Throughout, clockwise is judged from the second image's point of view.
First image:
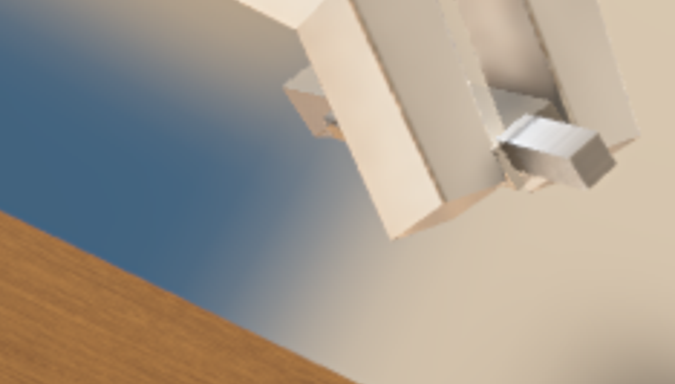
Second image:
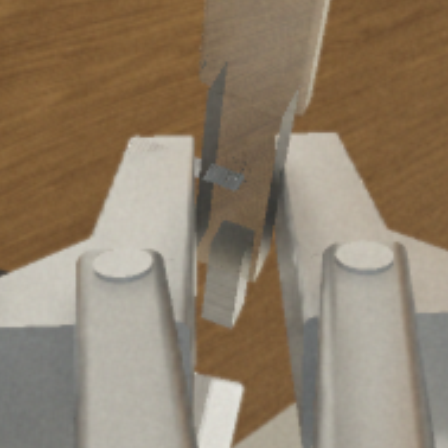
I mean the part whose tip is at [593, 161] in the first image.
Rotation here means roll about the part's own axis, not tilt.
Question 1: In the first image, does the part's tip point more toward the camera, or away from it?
Toward
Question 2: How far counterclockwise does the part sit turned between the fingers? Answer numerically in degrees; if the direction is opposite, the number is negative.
-24
